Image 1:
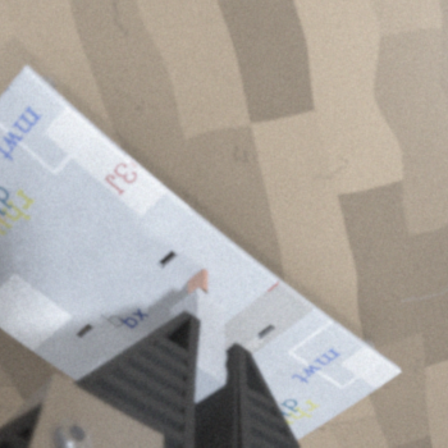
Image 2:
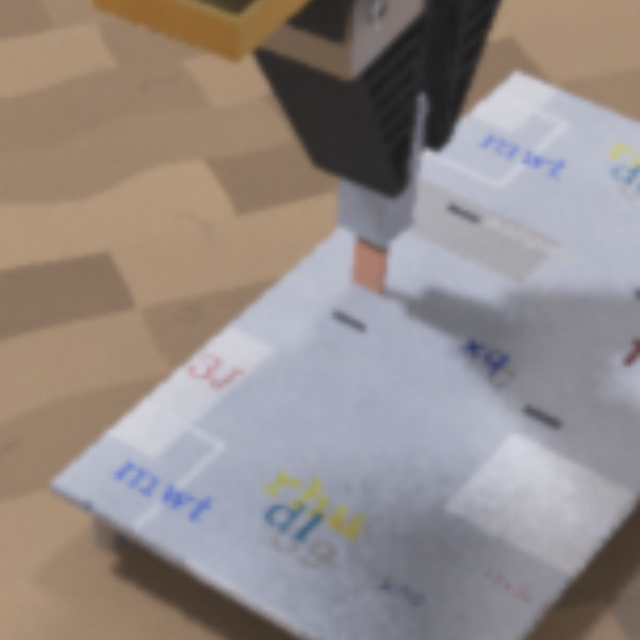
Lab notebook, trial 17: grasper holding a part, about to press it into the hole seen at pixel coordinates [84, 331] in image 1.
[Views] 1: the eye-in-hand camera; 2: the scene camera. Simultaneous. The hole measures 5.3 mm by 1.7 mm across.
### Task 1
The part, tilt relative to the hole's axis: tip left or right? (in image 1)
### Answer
Left
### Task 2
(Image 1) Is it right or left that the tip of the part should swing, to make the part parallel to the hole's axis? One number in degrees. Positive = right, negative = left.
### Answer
+2
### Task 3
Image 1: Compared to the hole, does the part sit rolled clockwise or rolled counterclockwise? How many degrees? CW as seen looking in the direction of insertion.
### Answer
Clockwise, 2°
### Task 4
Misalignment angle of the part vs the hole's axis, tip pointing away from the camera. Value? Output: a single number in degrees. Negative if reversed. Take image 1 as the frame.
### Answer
-1
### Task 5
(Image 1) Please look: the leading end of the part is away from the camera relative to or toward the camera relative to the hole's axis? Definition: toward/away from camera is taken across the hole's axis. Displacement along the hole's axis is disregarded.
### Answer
Toward
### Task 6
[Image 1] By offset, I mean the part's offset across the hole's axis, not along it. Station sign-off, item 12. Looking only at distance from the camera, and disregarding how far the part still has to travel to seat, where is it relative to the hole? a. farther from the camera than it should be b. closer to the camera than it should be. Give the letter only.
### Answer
b
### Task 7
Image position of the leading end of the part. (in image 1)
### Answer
[198, 275]
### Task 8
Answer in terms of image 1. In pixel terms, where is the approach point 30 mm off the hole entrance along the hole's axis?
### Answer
[57, 426]
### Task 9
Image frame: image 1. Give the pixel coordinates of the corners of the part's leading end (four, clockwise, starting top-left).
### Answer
[188, 279], [204, 267], [208, 270], [192, 282]
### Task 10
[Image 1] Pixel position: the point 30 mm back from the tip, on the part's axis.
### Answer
[196, 377]
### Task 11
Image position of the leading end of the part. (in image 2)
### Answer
[367, 286]
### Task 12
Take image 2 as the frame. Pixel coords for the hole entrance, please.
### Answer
[542, 417]
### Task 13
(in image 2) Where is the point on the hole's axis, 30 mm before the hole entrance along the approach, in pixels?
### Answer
[567, 239]
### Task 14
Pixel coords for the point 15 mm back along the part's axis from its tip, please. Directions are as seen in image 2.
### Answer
[376, 199]
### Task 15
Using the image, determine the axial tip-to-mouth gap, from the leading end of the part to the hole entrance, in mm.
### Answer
0 mm
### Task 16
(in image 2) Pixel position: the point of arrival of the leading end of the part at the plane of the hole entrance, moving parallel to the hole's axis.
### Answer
[367, 287]
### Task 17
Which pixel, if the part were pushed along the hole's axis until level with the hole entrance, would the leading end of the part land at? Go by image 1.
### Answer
[198, 274]
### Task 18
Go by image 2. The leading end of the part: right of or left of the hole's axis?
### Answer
Left
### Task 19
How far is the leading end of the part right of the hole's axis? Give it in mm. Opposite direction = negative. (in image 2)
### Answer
-25
